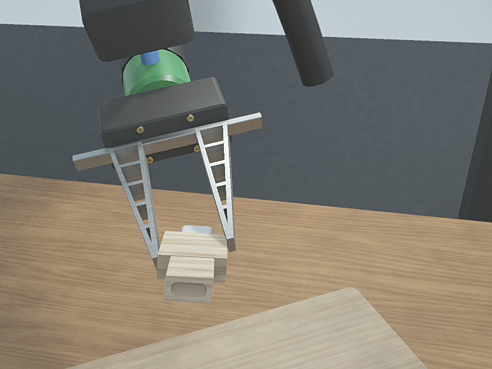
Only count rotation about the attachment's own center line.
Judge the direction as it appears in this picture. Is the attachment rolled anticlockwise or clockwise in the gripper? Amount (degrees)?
Clockwise, 16°

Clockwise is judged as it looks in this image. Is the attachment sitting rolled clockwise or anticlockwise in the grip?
Clockwise

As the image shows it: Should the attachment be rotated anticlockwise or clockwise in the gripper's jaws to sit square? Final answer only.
Anticlockwise
